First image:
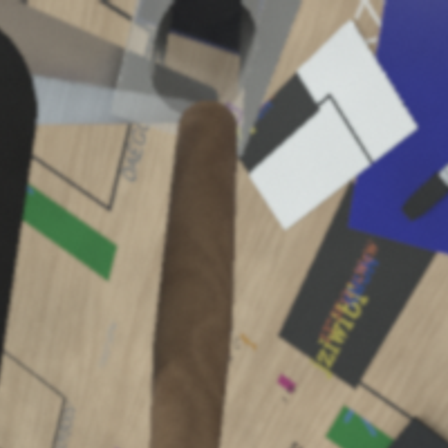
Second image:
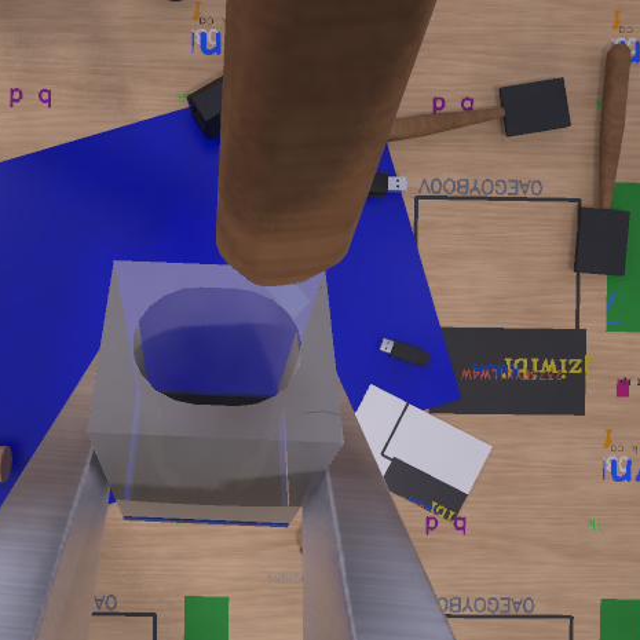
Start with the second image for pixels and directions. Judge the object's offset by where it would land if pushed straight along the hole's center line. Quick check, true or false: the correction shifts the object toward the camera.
True
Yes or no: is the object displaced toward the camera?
No
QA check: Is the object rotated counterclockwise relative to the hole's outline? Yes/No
Yes
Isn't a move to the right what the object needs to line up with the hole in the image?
No
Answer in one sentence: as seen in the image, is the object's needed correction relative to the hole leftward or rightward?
Its needed correction is leftward.
